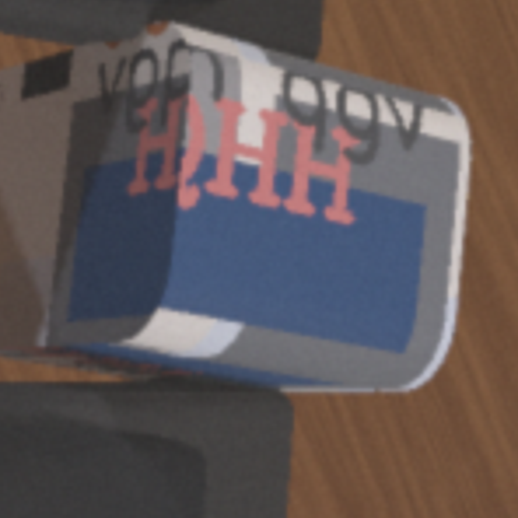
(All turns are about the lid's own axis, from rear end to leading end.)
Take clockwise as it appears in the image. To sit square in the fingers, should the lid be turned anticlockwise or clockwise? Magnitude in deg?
Clockwise, 6°
